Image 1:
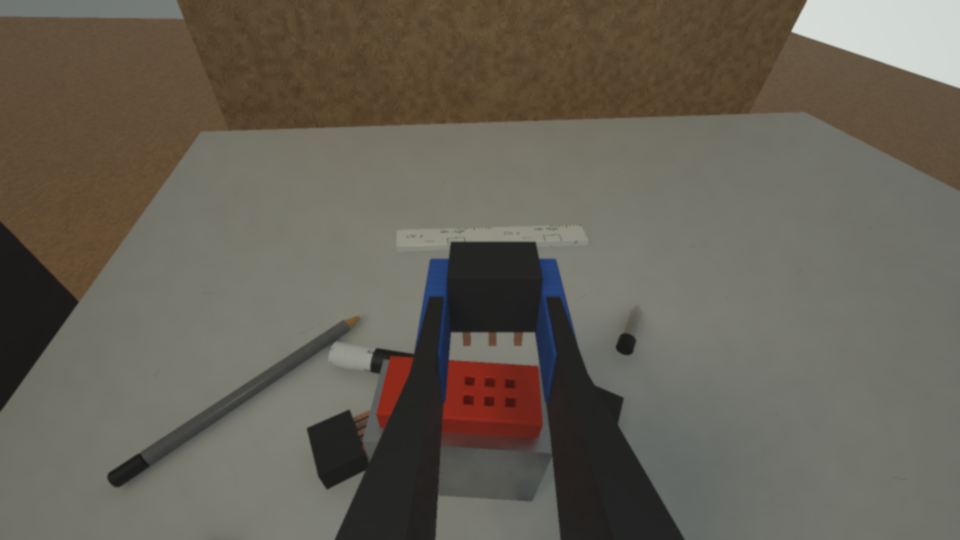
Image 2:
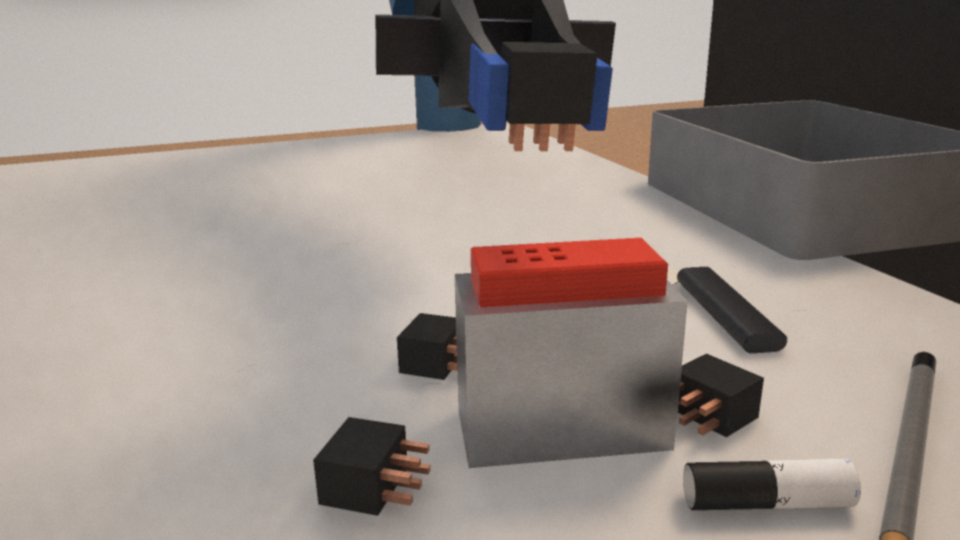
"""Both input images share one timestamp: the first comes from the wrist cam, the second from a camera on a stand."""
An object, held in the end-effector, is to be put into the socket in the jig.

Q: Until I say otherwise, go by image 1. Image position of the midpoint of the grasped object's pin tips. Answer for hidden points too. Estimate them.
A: [492, 333]

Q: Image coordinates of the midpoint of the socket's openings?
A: [489, 390]

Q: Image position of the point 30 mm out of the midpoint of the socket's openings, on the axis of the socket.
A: [495, 344]

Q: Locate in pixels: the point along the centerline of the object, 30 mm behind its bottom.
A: [493, 259]

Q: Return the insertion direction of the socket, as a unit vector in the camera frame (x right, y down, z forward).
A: [-0.05, 0.73, 0.69]

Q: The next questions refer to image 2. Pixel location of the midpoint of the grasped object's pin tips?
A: [540, 146]

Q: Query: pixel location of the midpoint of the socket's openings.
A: [533, 254]

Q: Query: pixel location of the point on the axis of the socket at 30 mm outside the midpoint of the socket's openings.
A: [534, 165]

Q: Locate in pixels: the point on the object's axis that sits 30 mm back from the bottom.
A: [548, 48]

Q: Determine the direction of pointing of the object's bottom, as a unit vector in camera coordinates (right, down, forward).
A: [-0.05, 0.90, 0.44]

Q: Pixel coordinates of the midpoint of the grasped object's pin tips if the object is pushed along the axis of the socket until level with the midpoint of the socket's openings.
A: [538, 254]

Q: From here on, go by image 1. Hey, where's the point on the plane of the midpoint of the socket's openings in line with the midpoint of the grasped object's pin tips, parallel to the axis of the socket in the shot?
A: [485, 390]

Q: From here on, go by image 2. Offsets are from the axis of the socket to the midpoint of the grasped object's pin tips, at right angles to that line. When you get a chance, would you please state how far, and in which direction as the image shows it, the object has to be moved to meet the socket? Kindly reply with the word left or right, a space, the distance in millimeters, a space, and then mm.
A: left 2 mm

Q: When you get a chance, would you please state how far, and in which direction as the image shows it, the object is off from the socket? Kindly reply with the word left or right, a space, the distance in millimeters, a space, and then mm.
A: right 2 mm

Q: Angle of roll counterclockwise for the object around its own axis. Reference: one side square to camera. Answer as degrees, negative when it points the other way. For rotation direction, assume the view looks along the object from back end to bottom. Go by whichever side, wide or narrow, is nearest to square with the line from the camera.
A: 15

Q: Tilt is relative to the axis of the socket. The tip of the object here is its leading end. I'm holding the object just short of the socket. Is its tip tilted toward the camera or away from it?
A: Away from the camera.

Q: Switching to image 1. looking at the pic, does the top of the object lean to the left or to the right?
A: left

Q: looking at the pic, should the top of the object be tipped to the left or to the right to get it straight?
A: right
